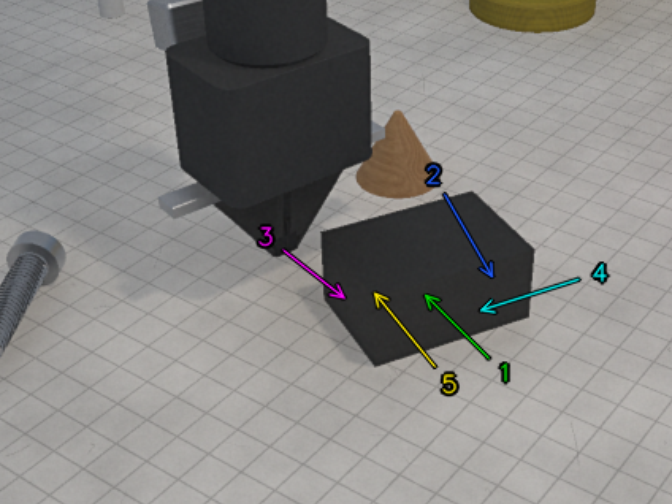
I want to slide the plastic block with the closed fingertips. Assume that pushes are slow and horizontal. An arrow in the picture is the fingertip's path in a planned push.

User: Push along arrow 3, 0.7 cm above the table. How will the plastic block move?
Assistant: It slides, and turns counterclockwise by about 15° (seen from above).
